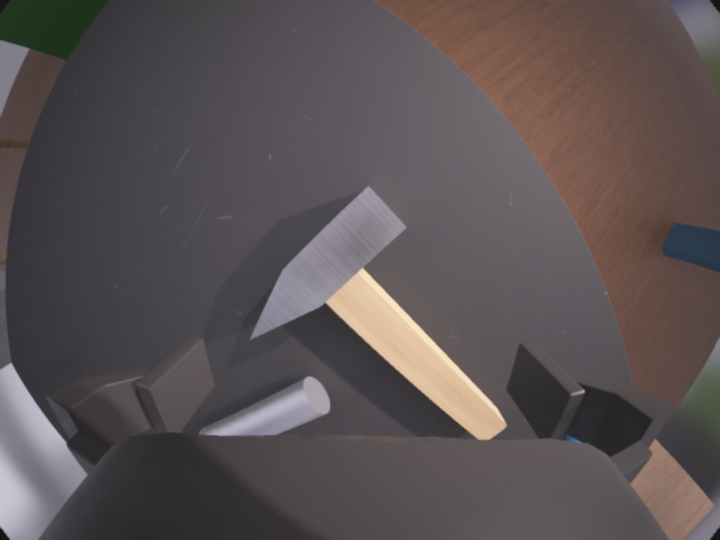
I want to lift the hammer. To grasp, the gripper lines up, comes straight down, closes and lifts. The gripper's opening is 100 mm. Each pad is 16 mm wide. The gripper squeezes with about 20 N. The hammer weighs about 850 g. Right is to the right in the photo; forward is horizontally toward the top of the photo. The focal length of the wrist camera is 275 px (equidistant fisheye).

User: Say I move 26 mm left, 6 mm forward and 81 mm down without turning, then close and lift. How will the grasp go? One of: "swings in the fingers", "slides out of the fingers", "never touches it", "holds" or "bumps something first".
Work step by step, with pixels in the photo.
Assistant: Open fingertips: [237, 279] and [405, 282]
Their height above the table: 38 mm
Way in: clear.
Between the pads: nothing. They close 6 mm short of it.
Answer: never touches it

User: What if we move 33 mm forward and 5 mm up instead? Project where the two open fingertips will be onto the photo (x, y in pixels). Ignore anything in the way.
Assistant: [182, 269] and [539, 275]

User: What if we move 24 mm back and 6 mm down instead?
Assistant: [231, 407] and [489, 411]

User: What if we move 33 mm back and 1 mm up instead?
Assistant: [231, 434] and [489, 438]

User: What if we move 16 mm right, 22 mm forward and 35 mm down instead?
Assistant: [277, 272] and [514, 275]

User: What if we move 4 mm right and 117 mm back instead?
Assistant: [279, 523] and [453, 523]

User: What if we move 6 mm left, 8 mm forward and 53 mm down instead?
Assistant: [248, 292] and [453, 296]

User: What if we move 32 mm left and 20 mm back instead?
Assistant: [159, 393] and [414, 422]

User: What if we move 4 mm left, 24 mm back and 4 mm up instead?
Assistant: [212, 420] and [488, 428]
